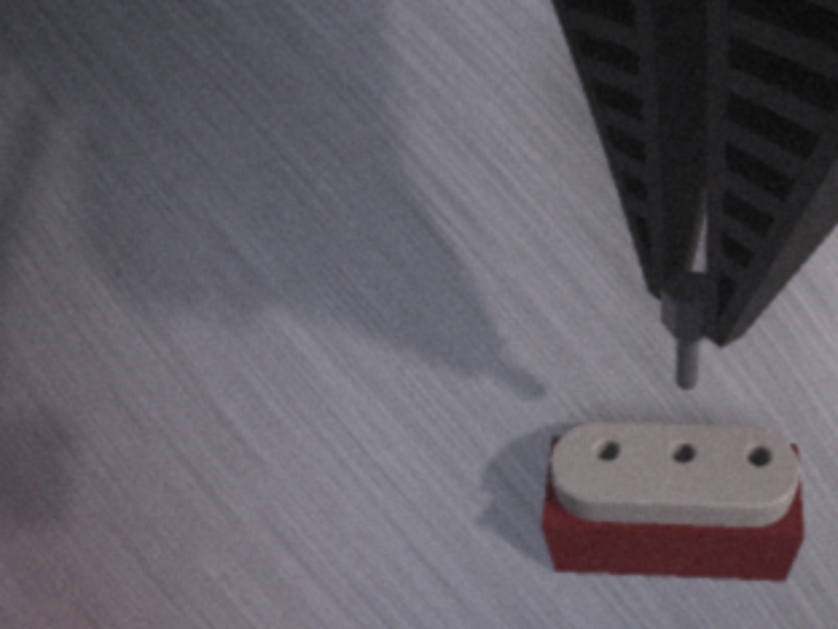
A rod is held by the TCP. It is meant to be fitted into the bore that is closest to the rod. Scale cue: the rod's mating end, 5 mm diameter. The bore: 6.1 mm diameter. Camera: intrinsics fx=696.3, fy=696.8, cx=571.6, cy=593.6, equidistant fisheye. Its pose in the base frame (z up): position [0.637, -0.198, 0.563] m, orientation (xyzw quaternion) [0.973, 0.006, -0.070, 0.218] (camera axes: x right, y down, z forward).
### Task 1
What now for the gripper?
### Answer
It's lined up and straight, so guide it straight in.
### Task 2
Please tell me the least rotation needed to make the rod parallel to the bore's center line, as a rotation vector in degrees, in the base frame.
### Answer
[0, 0, 0]
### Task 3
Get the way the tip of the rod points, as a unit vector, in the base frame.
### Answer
[0.00, -0.73, -0.68]
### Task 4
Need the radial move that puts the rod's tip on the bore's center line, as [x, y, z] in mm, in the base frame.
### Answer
[-0.1, 0.1, -0.1]
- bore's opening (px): (682, 451)
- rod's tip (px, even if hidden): (686, 383)
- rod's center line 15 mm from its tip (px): (688, 337)
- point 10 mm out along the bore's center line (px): (683, 429)
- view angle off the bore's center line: 34 degrees
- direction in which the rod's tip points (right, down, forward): [0.11, 0.37, 0.92]
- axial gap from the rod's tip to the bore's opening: 2.8 cm
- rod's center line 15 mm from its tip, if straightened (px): (688, 337)
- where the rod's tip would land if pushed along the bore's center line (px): (683, 451)
